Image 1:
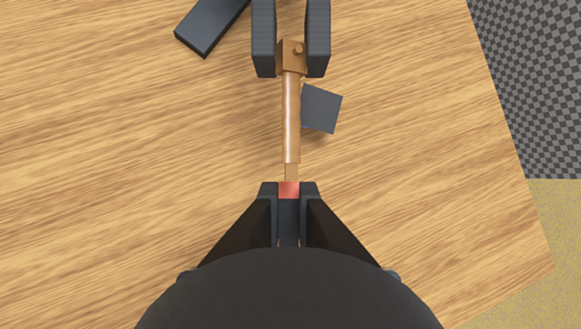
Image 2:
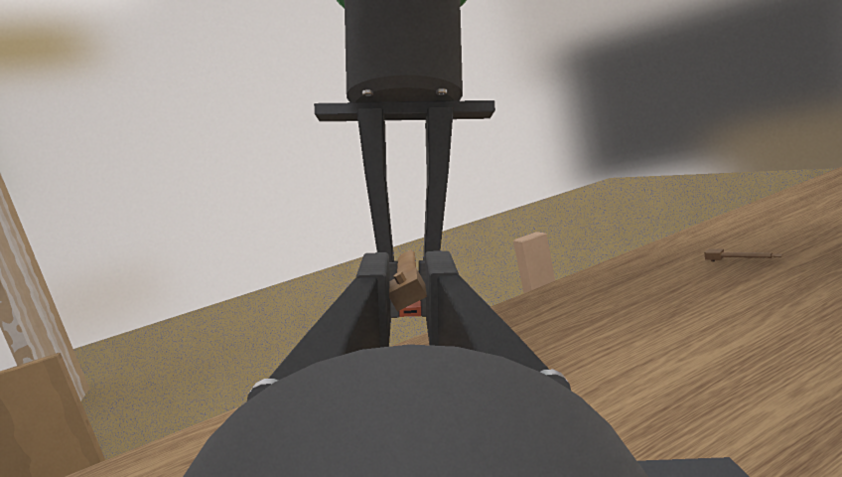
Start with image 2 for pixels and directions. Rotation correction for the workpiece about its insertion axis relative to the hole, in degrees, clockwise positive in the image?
+26.7
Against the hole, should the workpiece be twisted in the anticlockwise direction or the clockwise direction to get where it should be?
clockwise
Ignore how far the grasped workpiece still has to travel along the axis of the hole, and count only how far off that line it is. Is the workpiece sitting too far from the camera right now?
No
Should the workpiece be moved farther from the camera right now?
Yes
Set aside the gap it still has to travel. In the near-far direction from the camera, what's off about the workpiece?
It's too near the camera.
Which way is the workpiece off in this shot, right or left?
It's off to the left.
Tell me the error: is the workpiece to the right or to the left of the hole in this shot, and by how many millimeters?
To the left, 1 millimeter
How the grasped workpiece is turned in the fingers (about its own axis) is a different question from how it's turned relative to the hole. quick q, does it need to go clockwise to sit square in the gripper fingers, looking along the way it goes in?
yes
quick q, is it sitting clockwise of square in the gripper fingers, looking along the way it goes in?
no
